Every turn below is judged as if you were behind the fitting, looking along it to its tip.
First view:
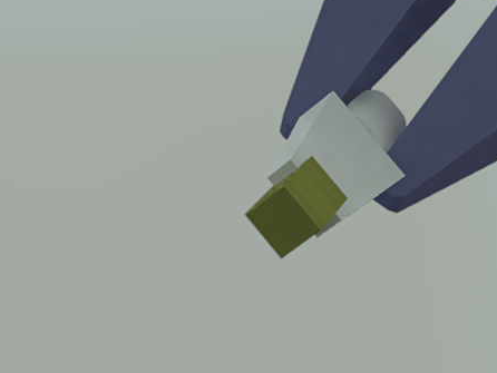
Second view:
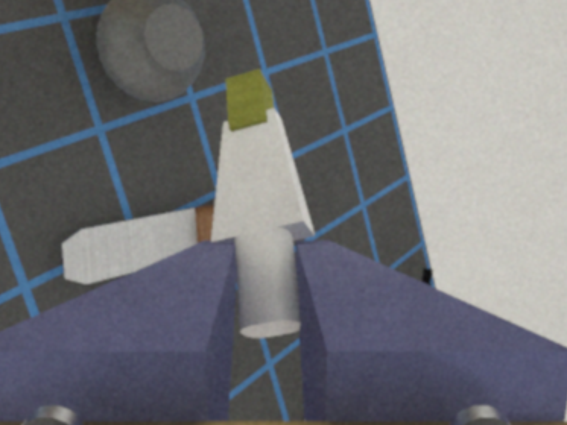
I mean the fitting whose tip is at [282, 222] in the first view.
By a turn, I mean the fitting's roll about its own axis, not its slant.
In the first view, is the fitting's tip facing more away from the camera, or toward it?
Toward
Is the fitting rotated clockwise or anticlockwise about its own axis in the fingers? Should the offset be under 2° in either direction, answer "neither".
Anticlockwise
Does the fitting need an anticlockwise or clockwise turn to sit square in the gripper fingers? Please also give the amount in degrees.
19.3° clockwise
